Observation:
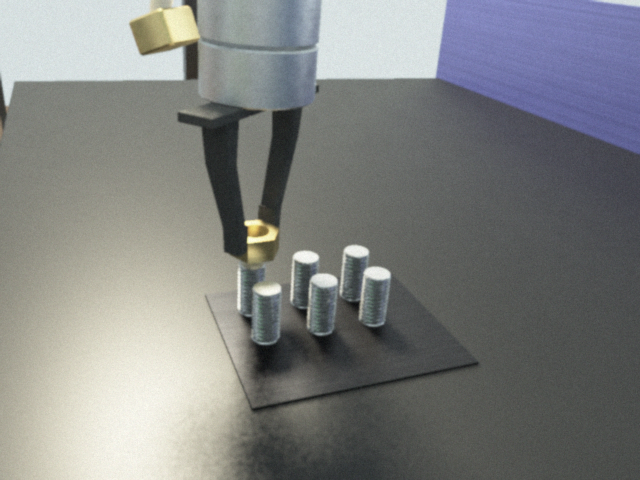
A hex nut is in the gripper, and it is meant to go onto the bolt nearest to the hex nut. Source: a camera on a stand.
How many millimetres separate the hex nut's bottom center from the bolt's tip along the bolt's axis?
7.9 mm
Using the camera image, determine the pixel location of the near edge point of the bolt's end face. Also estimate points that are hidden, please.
[252, 268]
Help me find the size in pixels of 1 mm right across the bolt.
1.4
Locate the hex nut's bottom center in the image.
[254, 252]
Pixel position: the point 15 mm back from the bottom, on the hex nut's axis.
[254, 233]
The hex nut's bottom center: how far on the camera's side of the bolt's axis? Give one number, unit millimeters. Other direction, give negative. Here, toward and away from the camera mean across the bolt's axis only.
-2.0
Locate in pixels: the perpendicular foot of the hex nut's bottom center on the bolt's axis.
[252, 253]
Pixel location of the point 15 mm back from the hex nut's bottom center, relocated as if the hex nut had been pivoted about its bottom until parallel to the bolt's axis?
[255, 233]
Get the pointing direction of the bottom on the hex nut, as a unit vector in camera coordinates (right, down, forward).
[-0.06, 0.89, 0.46]
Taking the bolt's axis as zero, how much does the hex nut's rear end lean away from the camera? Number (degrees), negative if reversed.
-2
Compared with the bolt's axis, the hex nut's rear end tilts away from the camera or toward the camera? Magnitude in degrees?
Toward, 2°
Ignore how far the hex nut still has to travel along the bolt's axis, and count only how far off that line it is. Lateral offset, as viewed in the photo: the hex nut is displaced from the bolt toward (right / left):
Right
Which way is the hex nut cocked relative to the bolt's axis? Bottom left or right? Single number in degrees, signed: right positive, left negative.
1
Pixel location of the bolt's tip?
[252, 262]
